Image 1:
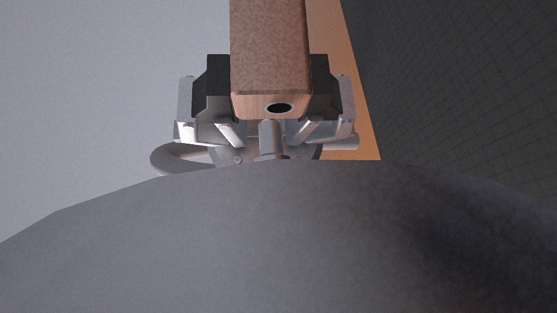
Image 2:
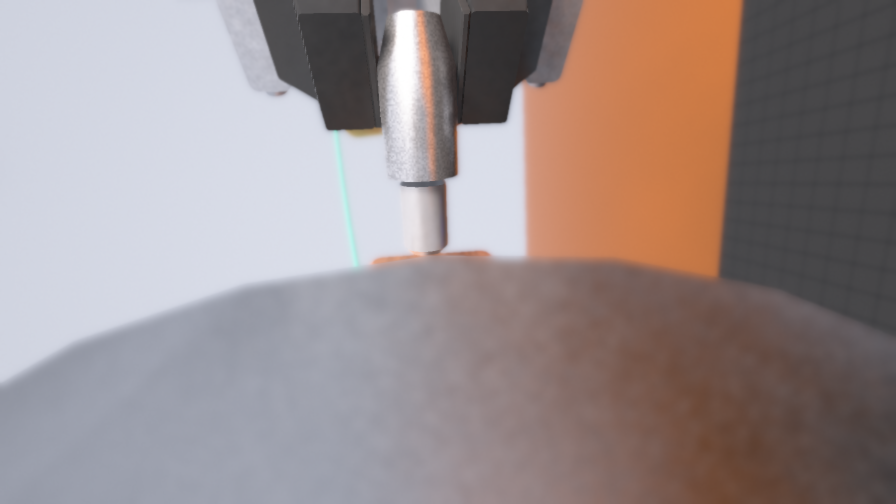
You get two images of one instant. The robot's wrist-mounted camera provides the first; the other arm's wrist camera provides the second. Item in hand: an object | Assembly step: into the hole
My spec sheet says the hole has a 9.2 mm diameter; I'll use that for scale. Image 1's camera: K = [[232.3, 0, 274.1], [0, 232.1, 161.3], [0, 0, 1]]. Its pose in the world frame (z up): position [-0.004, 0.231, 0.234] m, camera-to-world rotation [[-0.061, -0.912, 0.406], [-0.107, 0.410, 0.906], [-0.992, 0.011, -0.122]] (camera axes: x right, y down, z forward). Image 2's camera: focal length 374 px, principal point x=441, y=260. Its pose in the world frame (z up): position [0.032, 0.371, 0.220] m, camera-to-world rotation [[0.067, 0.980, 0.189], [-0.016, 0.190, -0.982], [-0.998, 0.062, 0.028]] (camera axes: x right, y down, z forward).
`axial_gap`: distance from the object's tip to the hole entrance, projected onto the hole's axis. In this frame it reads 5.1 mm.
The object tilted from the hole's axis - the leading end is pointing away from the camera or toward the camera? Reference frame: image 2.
Toward
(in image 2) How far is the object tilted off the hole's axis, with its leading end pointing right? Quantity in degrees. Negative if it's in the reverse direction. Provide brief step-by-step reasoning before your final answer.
Leading end at x=426, y=250
30 mm back along its center line: x=416, y=74
If it were straight, that would be at x=413, y=73
The difference has a component of 3.3 px right
At about 6.33 px/mm, that's 3.3 / 6.33 = 0.5 mm
Its rear end leans asin(0.5 / 30) = 1° that way, so its leading end points left
Answer: -1
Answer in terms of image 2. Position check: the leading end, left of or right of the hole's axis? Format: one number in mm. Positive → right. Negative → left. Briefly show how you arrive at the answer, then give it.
Leading end at x=426, y=250, hole at x=447, y=273
Gap along the axis ≈ 5.1 mm
Pushed straight in, it lands at x=428, y=274
Its miss has a component of 19.4 px left
Scale that way ≈ 5.13 px/mm
Offset = 19.4 / 5.13 = 3.8 mm
Answer: -3.8
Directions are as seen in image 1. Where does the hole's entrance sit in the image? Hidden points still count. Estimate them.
x=279, y=108
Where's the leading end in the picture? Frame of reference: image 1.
x=269, y=121
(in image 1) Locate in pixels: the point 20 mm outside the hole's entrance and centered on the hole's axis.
x=282, y=161
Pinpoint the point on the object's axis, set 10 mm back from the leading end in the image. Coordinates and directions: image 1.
x=271, y=148
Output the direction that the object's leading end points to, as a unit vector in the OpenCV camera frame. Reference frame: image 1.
[-0.07, -0.97, 0.23]
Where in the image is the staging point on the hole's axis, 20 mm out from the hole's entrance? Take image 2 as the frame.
x=442, y=169
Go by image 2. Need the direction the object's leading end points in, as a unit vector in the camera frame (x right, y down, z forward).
[0.04, 0.93, 0.37]
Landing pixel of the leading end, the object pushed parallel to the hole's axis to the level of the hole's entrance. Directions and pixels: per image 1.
x=269, y=108
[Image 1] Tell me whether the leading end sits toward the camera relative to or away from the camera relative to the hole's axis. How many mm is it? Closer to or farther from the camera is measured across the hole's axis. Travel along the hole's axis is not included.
Toward, 0.5 mm
